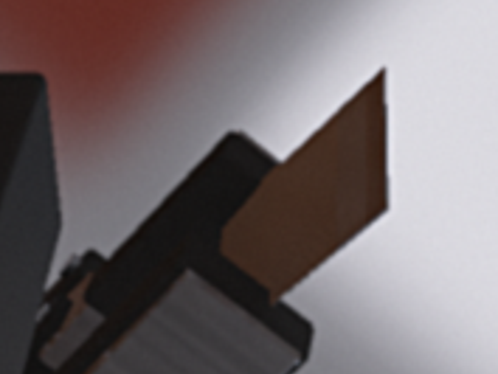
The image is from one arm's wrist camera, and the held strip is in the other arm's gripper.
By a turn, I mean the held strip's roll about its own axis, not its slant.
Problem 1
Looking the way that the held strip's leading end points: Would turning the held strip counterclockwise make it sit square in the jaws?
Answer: yes
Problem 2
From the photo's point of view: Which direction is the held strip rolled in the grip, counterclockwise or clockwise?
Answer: counterclockwise
